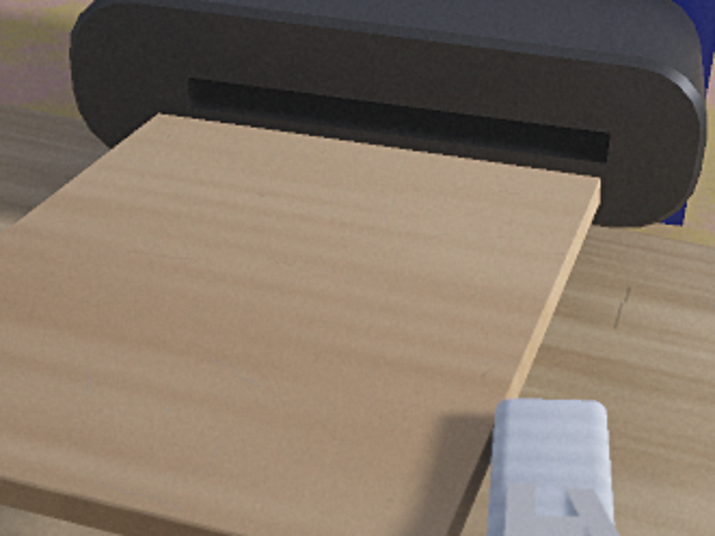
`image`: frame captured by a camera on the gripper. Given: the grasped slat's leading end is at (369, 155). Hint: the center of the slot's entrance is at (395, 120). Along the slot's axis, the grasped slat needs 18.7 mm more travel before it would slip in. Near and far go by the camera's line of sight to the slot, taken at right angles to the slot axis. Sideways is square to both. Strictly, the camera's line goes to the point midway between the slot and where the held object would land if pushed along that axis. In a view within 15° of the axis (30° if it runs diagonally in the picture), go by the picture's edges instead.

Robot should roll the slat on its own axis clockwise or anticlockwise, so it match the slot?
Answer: clockwise
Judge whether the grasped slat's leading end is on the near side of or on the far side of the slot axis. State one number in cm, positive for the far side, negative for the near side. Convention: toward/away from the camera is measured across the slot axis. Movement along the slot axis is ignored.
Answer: -0.35
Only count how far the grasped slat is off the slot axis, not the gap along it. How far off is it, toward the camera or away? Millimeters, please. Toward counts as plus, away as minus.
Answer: +3.5 mm
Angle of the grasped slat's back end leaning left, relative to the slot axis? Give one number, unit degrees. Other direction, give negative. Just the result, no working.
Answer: 7
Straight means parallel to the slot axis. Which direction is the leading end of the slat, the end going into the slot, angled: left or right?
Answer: right
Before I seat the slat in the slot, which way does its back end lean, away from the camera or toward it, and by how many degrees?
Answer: Away from the camera, by 6 degrees.
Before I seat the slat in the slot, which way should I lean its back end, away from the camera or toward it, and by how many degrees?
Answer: Toward the camera, by 6 degrees.
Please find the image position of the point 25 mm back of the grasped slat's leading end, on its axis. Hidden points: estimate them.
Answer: (283, 256)
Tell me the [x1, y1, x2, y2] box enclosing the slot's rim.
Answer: [187, 77, 610, 163]
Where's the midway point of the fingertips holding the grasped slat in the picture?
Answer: (139, 433)
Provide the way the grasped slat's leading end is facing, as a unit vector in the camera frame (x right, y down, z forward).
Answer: [0.27, -0.43, 0.86]
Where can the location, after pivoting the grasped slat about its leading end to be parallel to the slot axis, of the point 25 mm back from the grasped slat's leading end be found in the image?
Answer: (316, 254)
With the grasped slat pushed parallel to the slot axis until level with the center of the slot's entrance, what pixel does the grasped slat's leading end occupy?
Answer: (399, 99)
